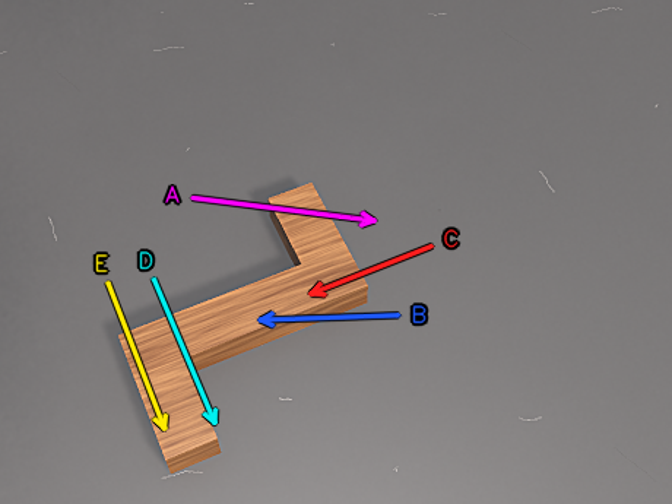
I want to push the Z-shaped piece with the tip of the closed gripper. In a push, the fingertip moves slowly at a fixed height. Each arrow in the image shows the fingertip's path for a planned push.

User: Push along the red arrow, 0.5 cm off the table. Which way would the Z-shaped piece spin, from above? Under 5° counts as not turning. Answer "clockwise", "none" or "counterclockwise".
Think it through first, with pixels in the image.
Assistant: The push goes from [431, 246] to [311, 293].
In the image, it goes mostly left.
The center of mass is at [245, 318].
The push's line passes through the center of mass.
Pushing left, through the center of mass, slides it with almost no turn.
Answer: none
